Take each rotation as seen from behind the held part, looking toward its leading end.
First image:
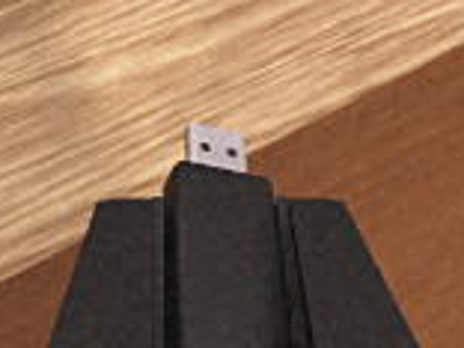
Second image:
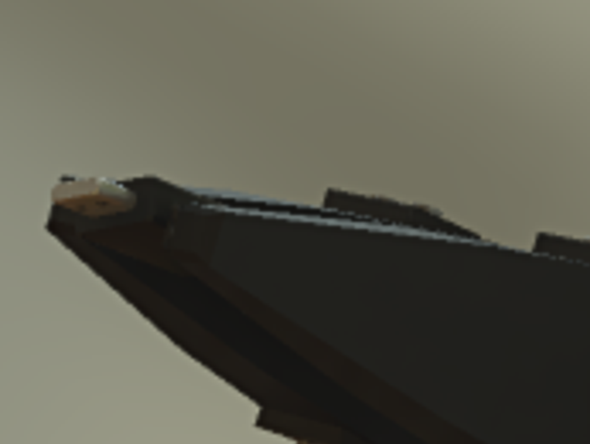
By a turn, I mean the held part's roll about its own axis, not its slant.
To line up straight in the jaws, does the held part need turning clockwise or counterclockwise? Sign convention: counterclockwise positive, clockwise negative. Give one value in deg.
18
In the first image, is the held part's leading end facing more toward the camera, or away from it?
Away
